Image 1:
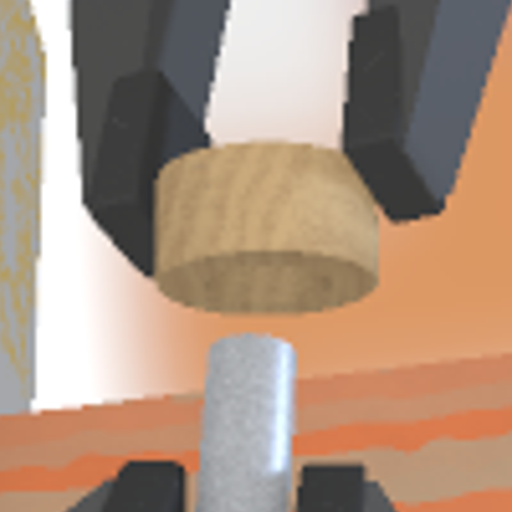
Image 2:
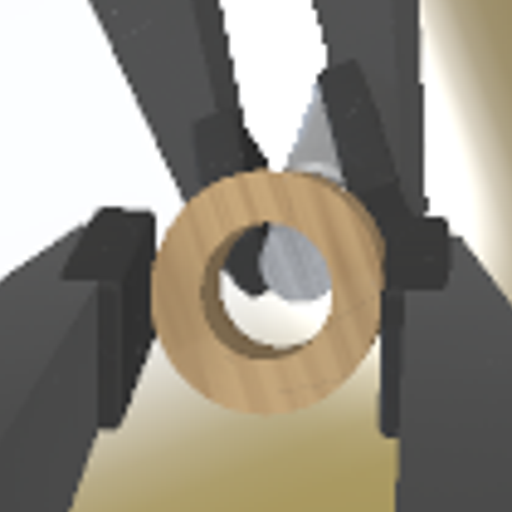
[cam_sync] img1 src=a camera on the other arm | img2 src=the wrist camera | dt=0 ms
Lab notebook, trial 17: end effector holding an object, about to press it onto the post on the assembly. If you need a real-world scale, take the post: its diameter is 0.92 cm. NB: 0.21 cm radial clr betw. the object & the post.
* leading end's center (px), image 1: x=267, y=285
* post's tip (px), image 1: x=252, y=355
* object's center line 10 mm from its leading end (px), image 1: x=267, y=196
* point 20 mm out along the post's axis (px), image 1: x=262, y=193
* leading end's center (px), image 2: x=282, y=281
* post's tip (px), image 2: x=301, y=263
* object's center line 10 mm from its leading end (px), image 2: x=268, y=289
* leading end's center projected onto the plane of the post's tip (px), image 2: x=288, y=259
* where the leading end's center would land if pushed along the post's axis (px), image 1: x=263, y=351
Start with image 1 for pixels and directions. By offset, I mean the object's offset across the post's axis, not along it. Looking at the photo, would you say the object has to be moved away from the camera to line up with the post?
Yes
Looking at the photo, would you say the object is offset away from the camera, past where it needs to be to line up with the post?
No
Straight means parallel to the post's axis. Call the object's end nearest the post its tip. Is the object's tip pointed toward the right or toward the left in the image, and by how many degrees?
Toward the right, 3°
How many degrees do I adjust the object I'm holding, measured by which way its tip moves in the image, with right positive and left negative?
-3°
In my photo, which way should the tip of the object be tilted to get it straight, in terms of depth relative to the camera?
Toward the camera
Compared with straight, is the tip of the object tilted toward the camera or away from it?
The tip is tilted 13° away from the camera.
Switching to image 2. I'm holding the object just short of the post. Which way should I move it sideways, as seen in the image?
Right.
